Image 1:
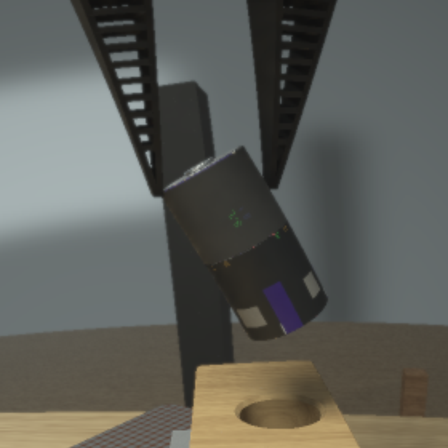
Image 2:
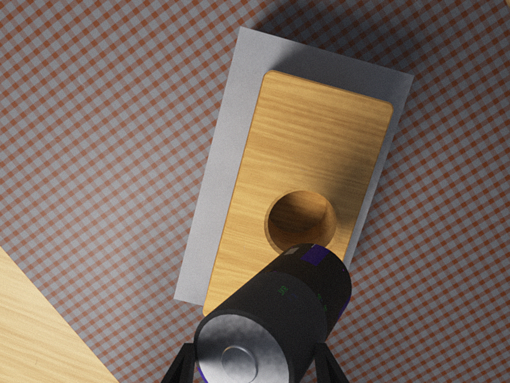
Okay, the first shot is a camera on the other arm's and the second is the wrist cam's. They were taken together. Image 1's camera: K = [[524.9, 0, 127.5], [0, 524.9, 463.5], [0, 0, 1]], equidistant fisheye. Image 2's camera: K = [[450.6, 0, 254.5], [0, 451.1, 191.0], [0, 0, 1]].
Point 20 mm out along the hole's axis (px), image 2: (307, 239)
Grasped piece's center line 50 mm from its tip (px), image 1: (217, 195)

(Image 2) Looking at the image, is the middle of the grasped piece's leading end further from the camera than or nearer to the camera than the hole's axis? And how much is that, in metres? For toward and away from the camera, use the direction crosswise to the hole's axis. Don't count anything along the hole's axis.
Further, 0.0100 m

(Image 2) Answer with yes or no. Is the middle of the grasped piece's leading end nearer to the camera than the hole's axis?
No
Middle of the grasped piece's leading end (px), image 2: (311, 281)

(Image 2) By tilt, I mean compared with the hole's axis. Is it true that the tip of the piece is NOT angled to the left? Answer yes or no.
yes

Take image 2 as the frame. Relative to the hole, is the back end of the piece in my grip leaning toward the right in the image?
No
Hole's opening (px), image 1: (280, 409)
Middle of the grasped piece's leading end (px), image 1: (287, 316)
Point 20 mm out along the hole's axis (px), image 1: (279, 363)
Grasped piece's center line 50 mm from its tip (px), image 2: (257, 343)
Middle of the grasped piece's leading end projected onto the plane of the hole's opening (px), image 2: (301, 245)
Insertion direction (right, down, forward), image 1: [0.13, 0.88, 0.46]

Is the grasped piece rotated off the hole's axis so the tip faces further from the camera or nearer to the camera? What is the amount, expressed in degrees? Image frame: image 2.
Further, 9°
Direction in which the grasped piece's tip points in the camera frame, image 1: [0.55, 0.72, 0.42]
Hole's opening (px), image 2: (302, 225)
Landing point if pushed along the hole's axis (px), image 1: (289, 419)

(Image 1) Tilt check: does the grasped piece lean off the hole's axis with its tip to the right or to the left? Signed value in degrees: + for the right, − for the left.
24

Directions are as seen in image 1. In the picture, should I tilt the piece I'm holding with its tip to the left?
Yes

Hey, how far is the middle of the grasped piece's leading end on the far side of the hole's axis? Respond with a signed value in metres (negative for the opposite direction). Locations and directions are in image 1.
-0.0099

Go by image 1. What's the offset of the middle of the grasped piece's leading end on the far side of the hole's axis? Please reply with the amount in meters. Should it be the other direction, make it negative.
-0.0099
